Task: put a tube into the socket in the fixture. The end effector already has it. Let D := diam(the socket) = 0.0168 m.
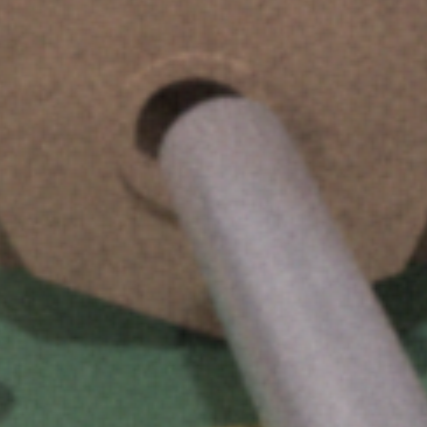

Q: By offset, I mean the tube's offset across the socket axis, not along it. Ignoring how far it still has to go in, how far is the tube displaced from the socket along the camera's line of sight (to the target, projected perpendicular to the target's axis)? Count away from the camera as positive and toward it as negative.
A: -2.3 mm
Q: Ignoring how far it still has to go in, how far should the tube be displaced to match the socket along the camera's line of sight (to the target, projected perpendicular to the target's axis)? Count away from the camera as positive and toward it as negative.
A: +2.3 mm
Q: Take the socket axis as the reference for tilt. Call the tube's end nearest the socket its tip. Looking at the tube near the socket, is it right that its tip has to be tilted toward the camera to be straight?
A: No
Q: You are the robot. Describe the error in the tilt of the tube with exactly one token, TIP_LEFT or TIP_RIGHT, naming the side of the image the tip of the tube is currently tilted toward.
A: TIP_LEFT
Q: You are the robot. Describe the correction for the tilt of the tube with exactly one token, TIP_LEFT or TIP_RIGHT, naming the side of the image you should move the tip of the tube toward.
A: TIP_RIGHT
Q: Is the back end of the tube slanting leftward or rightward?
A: It slants rightward.
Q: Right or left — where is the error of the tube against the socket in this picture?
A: Right
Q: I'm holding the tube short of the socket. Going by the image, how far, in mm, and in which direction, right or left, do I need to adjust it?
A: 3.6 mm, left
